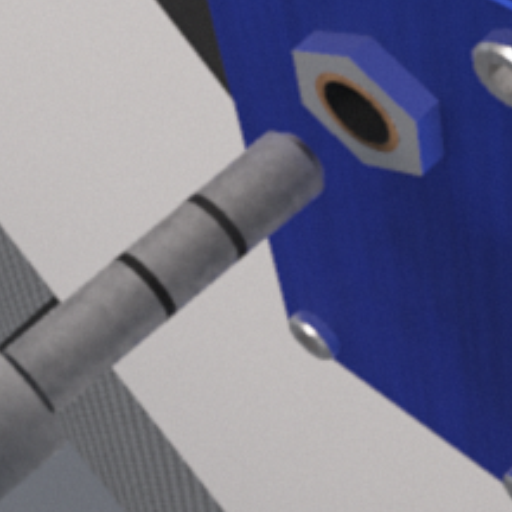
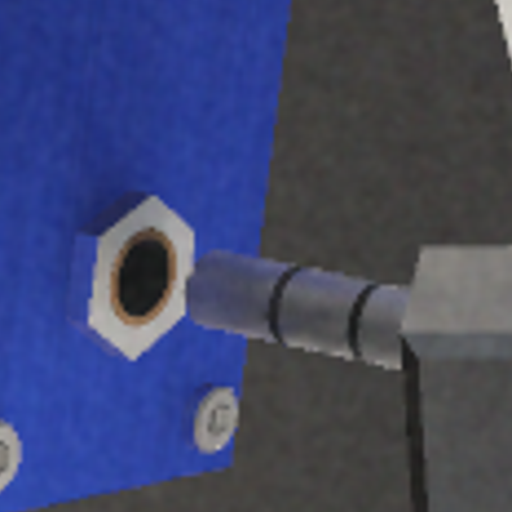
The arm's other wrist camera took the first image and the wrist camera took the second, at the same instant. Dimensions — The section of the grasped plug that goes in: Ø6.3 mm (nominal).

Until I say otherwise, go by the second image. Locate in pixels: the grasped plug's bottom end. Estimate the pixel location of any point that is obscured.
(200, 285)

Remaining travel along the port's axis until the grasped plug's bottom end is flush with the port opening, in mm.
6 mm

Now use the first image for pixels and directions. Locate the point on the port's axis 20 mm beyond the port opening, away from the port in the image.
(179, 274)

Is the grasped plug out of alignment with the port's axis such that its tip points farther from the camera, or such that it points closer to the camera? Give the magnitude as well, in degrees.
closer, 1 degree

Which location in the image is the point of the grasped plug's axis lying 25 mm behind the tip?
(67, 350)

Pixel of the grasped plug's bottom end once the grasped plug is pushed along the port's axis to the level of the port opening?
(350, 110)

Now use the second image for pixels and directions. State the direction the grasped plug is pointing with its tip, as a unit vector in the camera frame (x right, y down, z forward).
[-0.90, -0.13, 0.41]

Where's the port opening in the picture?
(143, 277)

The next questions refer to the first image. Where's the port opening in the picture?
(356, 112)

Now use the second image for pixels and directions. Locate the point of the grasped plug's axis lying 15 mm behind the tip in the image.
(352, 317)

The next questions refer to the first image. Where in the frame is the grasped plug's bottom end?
(302, 155)

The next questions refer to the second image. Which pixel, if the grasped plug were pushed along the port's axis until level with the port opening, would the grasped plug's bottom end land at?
(148, 274)

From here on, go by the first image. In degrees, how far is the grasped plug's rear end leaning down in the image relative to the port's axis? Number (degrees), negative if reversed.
-3

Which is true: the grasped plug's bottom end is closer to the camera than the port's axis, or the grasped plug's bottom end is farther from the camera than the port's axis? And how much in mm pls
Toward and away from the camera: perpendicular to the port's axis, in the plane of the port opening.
farther, 1 mm

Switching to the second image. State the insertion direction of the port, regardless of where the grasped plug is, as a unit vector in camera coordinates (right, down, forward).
[-0.88, -0.13, 0.45]
